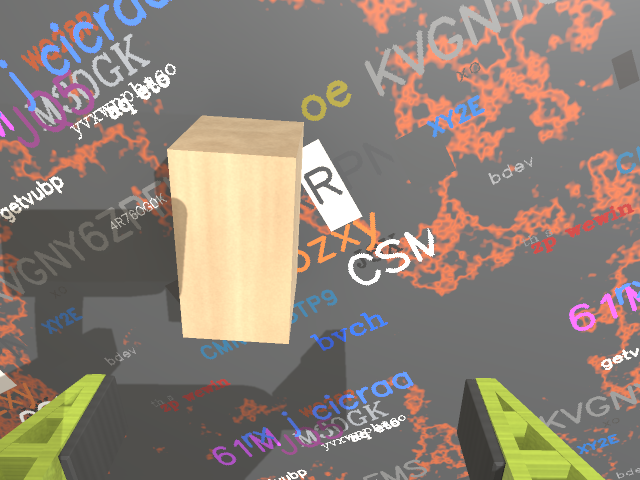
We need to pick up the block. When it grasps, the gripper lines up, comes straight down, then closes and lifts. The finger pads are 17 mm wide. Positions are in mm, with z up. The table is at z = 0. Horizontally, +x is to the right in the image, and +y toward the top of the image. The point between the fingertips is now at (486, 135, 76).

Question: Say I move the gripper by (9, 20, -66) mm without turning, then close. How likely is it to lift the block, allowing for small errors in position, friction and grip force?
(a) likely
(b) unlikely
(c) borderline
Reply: b

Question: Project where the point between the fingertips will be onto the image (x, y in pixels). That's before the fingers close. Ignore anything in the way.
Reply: (330, 213)

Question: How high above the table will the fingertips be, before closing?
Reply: 9 mm

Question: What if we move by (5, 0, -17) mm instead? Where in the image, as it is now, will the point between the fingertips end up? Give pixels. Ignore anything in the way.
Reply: (312, 355)

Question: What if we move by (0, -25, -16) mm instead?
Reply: (296, 423)

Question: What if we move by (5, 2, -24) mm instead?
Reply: (313, 334)
